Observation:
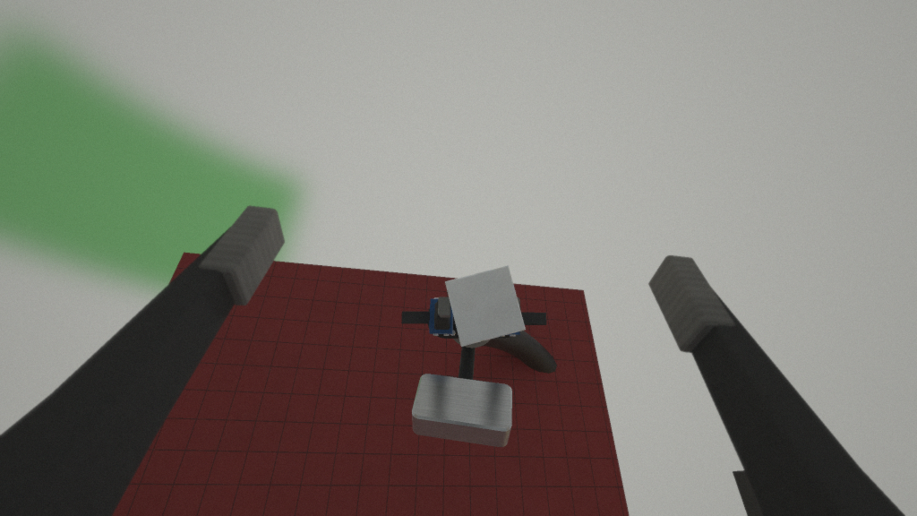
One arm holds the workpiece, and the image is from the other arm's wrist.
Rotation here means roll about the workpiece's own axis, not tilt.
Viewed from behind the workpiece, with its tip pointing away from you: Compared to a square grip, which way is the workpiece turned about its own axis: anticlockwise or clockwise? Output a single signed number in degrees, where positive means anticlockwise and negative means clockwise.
-15
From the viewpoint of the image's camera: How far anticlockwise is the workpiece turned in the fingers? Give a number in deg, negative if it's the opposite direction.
15
